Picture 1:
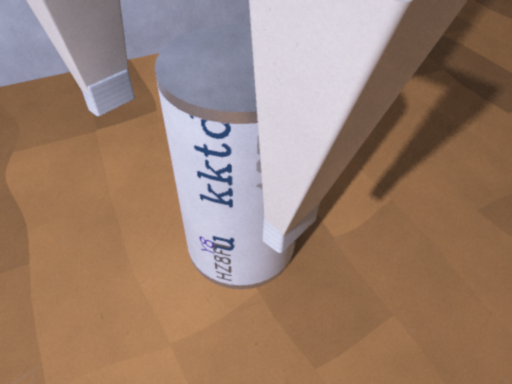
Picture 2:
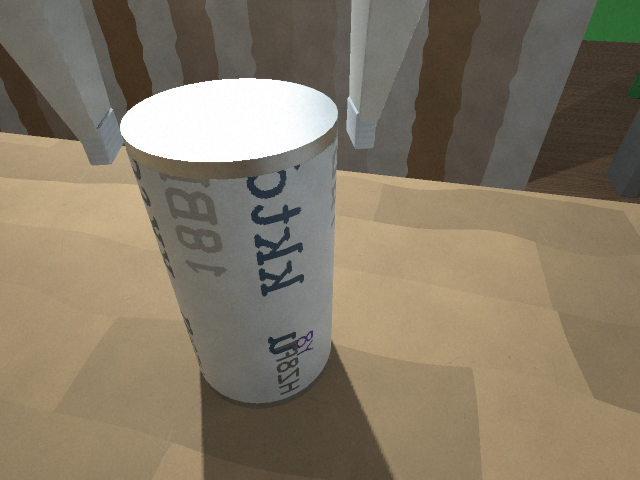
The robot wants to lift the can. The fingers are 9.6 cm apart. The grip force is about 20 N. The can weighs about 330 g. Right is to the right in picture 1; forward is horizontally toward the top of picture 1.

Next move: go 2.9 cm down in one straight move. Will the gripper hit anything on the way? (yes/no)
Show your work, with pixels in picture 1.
Path of the gripper's tip: (187, 157) to (194, 205)
Height above the table: 9.5 cm to 6.5 cm
Nothing is in the way.
Answer: no
